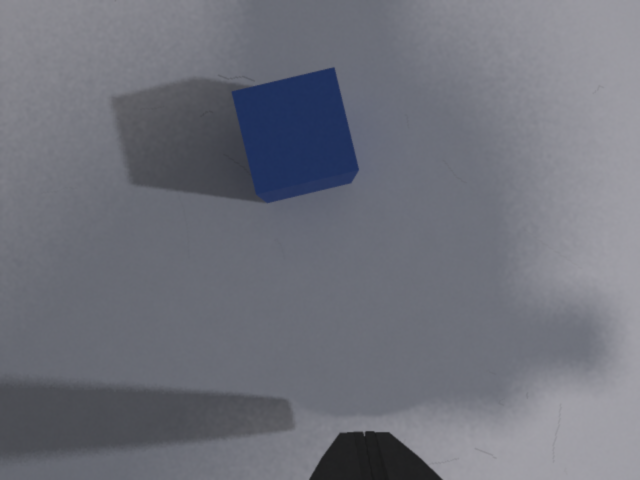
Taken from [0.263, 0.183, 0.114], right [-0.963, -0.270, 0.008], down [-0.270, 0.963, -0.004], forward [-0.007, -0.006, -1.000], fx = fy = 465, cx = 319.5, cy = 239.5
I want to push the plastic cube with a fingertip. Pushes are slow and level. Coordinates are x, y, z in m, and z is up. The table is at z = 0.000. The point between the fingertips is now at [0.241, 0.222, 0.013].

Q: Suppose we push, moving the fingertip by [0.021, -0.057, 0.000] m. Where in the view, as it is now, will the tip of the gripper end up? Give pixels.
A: [340, 162]

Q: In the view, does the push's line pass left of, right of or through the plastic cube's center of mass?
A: Right of it

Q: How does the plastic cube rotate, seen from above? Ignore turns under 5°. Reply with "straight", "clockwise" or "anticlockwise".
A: anticlockwise

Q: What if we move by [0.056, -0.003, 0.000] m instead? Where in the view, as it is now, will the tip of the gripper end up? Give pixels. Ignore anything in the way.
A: [119, 362]
